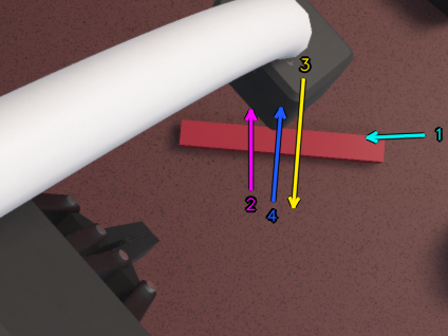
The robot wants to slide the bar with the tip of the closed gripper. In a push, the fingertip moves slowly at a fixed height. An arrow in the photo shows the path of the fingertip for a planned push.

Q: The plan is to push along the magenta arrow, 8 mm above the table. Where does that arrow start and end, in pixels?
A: From (251, 189) to (251, 110)

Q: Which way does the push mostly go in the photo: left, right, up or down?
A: up

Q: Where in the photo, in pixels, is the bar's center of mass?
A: (281, 142)

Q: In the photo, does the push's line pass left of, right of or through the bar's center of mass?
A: Left of it

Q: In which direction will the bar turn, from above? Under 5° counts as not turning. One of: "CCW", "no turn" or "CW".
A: CW
